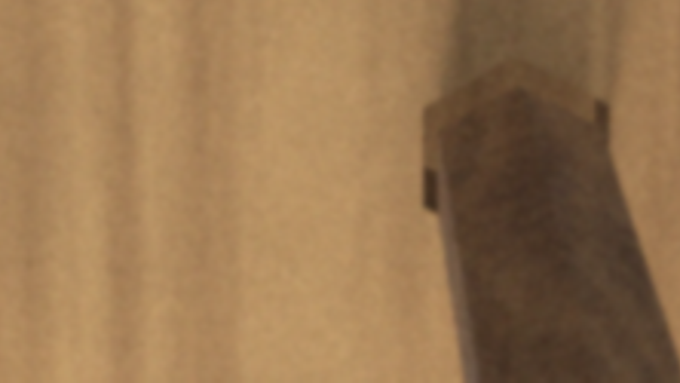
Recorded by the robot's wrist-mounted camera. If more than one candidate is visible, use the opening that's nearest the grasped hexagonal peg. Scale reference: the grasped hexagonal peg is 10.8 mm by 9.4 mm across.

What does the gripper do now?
It's lined up and straight, so push it straight in.
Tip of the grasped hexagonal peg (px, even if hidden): [518, 167]
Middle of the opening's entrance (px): [515, 156]
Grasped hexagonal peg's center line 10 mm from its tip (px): [539, 257]
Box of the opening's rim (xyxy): [422, 61, 609, 248]
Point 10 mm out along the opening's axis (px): [536, 243]
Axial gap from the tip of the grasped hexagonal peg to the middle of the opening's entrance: 1.4 mm
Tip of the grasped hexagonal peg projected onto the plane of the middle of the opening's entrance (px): [515, 156]
